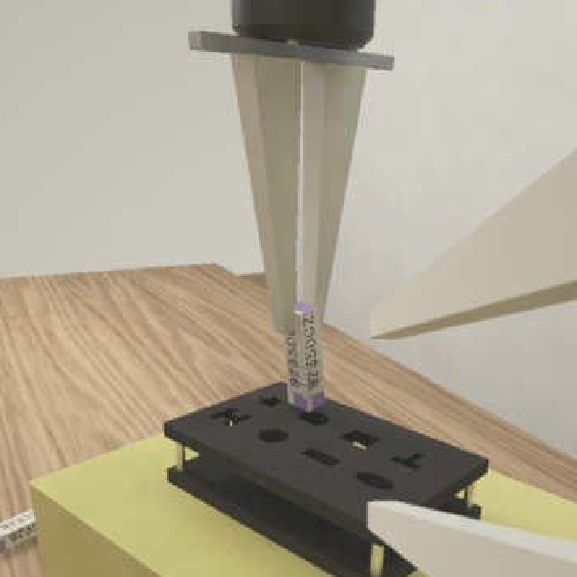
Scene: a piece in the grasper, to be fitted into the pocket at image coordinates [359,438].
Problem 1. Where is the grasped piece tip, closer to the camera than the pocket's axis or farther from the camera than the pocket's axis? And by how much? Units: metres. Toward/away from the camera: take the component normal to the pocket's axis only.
farther, 0.0312 m
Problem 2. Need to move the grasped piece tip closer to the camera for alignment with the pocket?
yes
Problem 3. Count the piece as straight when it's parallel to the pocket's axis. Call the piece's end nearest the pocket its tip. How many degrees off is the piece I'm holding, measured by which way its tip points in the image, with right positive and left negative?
5.0°
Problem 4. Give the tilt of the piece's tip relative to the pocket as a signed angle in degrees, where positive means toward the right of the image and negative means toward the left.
+5.0°
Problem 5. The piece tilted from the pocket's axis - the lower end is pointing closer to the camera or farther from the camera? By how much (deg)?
farther, 5.9 degrees
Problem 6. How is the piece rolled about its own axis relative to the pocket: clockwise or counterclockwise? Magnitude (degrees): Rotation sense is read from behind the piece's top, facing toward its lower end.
clockwise, 4.4 degrees
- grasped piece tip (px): [306, 403]
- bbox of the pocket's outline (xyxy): [338, 428, 380, 447]
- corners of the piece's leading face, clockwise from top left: [288, 402], [305, 394], [324, 403], [308, 411]
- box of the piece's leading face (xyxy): [288, 394, 324, 411]
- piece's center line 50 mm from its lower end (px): [299, 314]
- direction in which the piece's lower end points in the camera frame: [0.04, 0.85, 0.53]
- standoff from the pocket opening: 0.0042 m
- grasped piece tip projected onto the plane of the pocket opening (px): [306, 410]
